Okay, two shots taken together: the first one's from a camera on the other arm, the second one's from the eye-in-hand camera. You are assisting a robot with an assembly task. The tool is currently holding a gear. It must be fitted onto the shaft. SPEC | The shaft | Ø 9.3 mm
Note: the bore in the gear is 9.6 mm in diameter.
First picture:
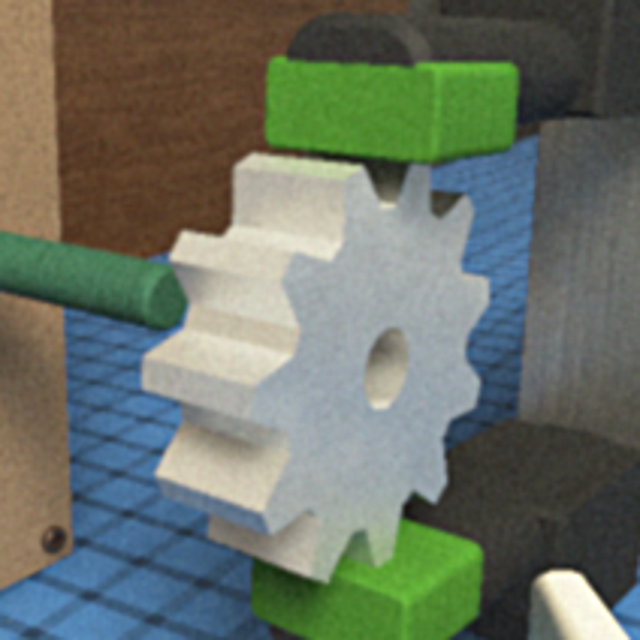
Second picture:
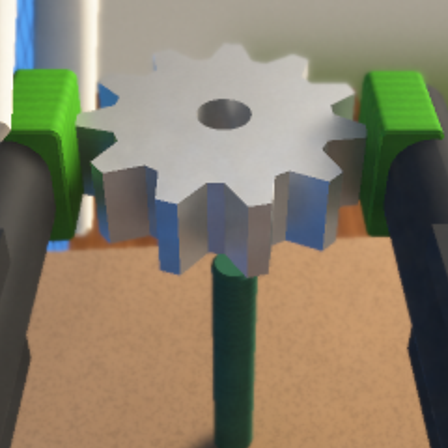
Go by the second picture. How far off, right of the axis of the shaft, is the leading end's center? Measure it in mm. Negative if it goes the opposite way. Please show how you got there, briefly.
Leading end at (224, 181), shaft at (234, 262)
Gap along the axis ≈ 19.8 mm
Pushed straight on, it lands at (224, 259)
Its miss has a component of 10.5 px left
Scale that way ≈ 5.04 px/mm
Offset = 10.5 / 5.04 = 2.1 mm
Answer: -2.1
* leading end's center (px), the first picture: (282, 343)
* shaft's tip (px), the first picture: (170, 299)
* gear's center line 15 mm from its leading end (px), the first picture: (386, 368)
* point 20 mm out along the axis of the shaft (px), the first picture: (288, 326)
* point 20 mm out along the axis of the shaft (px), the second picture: (235, 183)
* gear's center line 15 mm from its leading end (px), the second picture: (224, 114)
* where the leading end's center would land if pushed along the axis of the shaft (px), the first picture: (165, 315)
